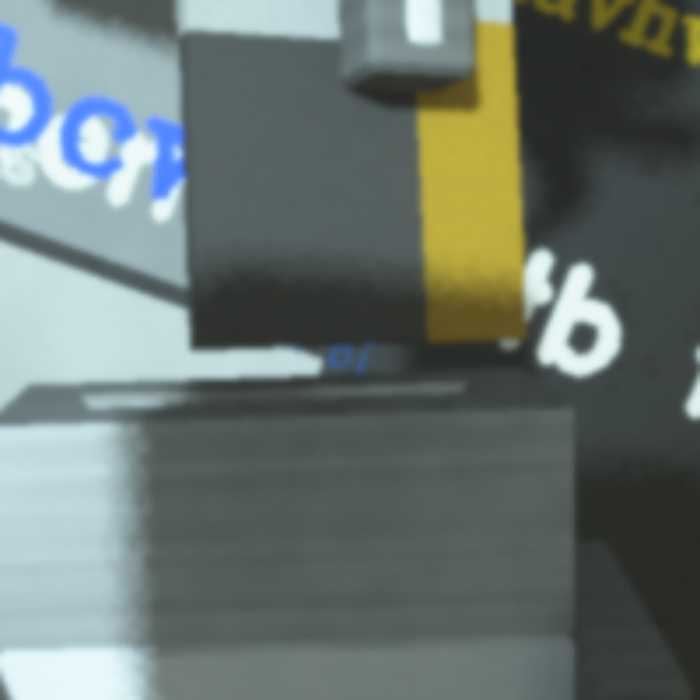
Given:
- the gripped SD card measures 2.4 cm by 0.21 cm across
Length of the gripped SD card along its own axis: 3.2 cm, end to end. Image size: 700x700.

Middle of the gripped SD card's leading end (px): (365, 345)
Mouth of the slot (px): (274, 394)
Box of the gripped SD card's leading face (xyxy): [189, 339, 527, 352]
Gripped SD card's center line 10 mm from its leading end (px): (359, 198)
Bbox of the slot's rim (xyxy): [80, 384, 470, 406]
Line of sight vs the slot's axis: 78 degrees
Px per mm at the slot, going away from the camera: 3.3
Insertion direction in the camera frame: [0.04, 0.99, 0.11]
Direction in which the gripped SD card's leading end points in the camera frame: [0.04, 1.00, -0.05]
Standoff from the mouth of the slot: 2.5 mm
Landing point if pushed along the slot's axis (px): (366, 381)
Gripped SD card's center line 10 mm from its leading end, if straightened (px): (361, 196)

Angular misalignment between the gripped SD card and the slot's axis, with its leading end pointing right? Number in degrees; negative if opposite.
1

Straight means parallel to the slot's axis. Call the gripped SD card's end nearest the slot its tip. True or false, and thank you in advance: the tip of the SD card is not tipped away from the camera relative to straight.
True

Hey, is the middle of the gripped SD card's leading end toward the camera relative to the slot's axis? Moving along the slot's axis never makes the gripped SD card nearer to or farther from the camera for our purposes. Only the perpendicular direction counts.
No

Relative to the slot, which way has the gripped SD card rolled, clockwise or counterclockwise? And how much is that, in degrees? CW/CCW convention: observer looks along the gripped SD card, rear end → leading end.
20 degrees counterclockwise
